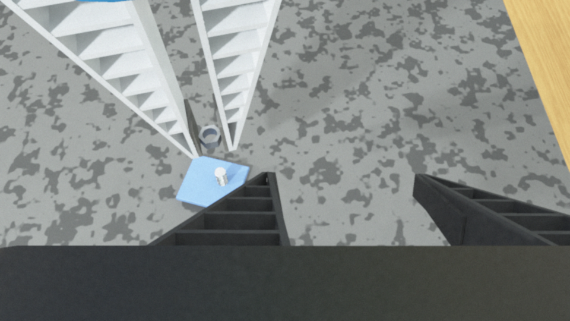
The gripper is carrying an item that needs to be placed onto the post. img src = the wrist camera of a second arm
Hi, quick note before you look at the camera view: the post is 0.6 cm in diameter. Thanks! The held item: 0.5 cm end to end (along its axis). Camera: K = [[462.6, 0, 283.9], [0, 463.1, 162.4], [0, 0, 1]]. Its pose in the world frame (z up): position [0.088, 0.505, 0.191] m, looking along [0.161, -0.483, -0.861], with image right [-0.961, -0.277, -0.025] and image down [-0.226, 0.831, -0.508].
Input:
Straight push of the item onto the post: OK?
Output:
Yes. It's lined up and straight, so slide it straight on.

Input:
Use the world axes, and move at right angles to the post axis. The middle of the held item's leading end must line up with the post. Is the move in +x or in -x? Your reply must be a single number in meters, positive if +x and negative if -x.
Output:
+0.0003

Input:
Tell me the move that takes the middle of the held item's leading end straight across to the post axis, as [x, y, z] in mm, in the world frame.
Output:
[0.3, 0.2, 0.0]

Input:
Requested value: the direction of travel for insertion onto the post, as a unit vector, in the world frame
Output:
[0.00, 0.00, -1.00]
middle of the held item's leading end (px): (211, 140)
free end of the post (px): (219, 171)
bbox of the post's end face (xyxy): [214, 167, 225, 176]
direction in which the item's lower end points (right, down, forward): [0.02, 0.51, 0.86]
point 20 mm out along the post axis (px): (214, 151)
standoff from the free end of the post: 0.0300 m
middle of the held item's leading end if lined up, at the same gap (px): (210, 140)
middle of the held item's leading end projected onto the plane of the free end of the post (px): (220, 171)
